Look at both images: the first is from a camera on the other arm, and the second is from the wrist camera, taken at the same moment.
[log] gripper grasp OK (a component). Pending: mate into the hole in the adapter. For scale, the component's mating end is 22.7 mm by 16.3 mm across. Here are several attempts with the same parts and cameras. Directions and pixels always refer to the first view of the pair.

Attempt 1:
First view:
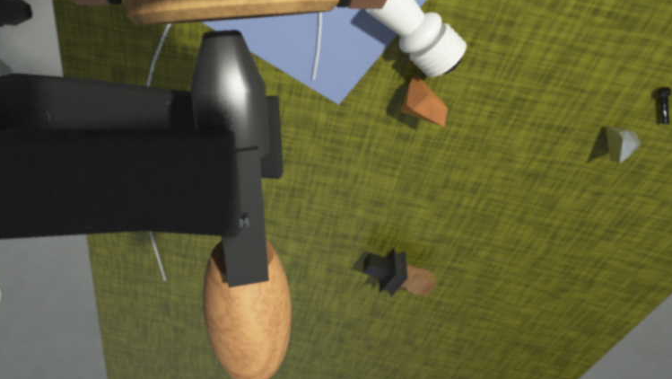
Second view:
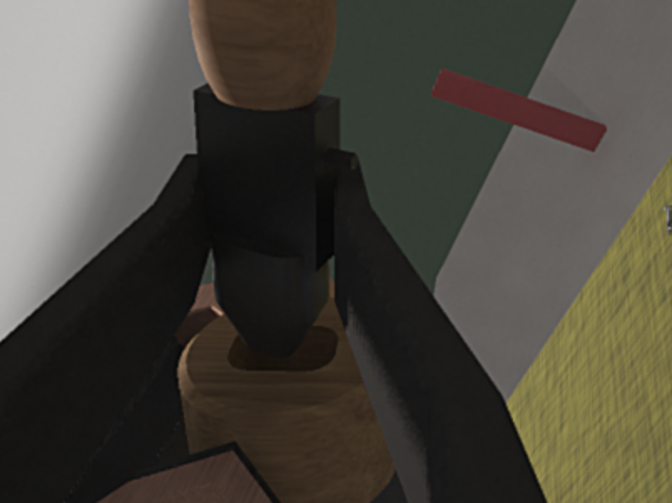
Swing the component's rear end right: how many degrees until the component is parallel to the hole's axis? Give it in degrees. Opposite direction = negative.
0
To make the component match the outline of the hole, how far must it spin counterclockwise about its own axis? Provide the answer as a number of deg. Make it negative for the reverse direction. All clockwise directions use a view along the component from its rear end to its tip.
+21
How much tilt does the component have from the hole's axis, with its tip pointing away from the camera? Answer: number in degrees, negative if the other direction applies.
-4
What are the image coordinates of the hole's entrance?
(234, 18)

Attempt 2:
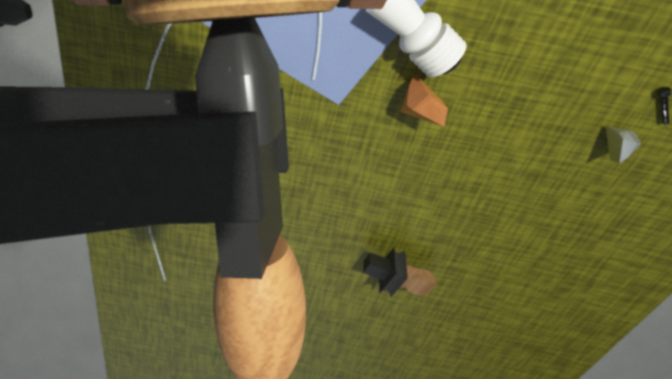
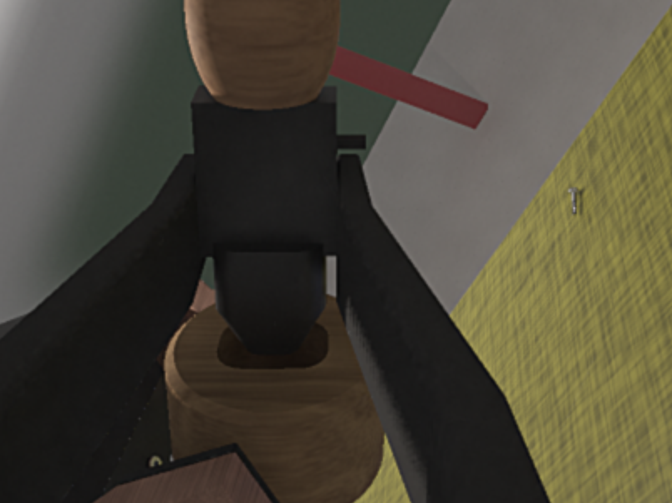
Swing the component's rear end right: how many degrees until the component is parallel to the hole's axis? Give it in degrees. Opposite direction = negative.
0
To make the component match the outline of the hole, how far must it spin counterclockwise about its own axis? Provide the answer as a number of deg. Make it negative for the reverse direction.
0
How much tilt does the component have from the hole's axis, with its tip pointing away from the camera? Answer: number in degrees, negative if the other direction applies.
0
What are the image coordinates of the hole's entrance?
(234, 18)

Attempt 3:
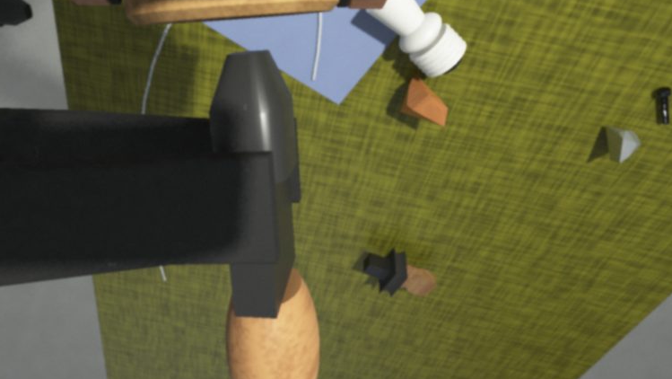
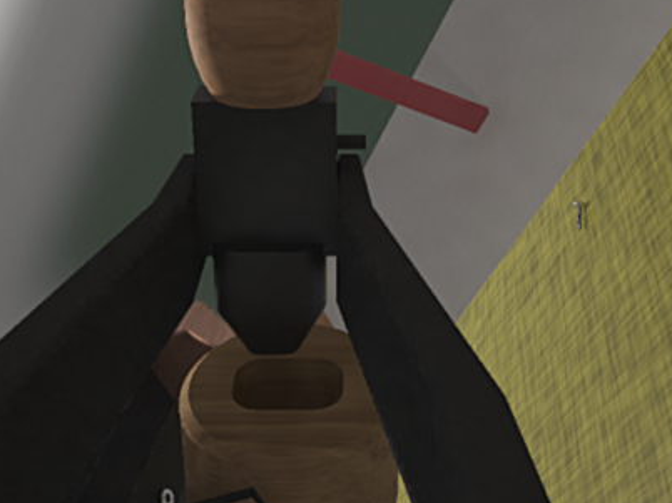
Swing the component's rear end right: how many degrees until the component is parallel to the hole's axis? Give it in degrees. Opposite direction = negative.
0
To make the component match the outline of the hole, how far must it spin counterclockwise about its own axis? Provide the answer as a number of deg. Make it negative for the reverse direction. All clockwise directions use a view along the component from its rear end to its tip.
0
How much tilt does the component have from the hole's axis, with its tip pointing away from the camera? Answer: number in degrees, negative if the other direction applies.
0
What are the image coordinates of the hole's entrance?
(234, 18)
